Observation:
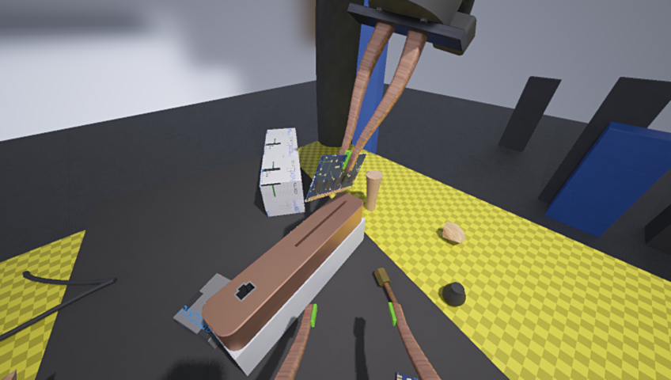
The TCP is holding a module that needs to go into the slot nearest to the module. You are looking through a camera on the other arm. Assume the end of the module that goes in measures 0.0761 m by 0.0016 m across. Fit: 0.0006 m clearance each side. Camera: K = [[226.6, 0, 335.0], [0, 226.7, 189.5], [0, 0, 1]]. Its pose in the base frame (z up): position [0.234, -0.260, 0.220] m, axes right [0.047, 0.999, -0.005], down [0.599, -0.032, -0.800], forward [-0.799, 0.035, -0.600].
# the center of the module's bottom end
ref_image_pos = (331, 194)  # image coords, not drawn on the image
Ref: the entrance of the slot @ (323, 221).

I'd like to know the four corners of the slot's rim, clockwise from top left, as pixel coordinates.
(294, 245), (345, 200), (347, 201), (297, 246)
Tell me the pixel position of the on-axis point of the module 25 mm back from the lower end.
(341, 170)
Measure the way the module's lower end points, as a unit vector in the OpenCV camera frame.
[-0.37, 0.85, 0.39]
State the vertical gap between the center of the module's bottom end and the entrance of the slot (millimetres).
25.0 mm
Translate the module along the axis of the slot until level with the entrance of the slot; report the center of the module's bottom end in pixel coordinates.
(331, 213)
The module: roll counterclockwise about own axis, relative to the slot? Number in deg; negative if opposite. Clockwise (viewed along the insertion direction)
0
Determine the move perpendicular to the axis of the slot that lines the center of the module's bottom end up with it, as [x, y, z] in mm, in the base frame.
[10.4, -8.0, 0.0]
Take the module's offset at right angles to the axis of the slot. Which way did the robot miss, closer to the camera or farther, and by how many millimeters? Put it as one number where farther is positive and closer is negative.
+10.4 mm
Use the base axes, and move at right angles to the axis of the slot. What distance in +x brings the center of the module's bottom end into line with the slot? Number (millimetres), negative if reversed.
10.4
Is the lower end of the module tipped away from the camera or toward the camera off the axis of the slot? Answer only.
Toward
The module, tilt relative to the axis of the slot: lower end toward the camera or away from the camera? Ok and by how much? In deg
Toward, 11 deg
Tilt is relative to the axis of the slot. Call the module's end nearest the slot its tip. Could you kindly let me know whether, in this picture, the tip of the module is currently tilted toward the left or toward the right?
The tip is tilted toward the left.
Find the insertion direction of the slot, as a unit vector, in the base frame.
[0.00, 0.00, -1.00]
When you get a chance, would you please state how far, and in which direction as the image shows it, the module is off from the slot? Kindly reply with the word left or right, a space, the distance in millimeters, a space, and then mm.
right 8.1 mm
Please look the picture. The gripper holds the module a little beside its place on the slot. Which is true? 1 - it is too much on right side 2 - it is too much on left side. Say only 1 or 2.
1
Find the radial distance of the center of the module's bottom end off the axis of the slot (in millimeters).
13.2 mm
